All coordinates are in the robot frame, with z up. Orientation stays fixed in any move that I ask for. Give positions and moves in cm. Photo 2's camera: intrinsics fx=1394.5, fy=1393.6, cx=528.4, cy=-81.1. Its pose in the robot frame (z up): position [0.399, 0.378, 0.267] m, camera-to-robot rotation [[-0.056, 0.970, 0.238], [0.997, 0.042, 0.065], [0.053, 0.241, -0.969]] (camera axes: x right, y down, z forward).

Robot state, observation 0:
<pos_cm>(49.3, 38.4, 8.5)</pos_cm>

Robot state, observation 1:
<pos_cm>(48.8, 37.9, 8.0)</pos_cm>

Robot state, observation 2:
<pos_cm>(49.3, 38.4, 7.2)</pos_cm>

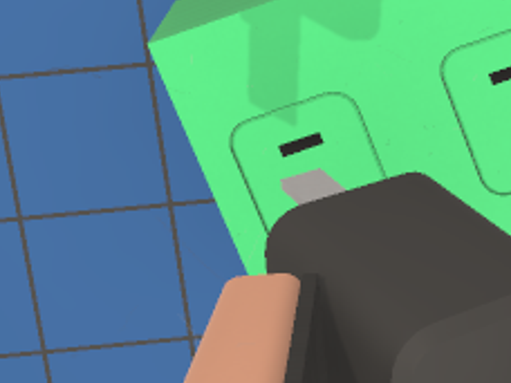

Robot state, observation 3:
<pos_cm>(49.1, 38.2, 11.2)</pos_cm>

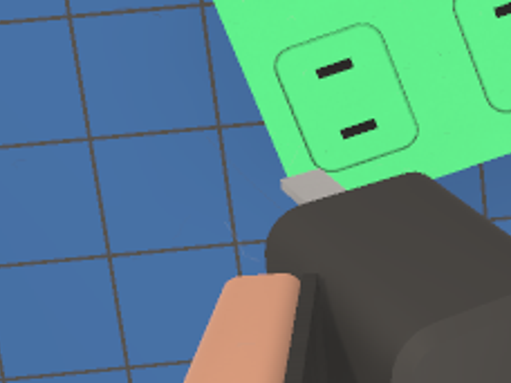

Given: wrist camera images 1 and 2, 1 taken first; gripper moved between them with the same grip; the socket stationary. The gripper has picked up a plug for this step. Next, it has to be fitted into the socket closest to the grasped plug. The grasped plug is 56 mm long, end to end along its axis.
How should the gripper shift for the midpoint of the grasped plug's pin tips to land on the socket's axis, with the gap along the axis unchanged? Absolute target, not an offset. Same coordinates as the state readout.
(49.3, 38.5, 11.2)
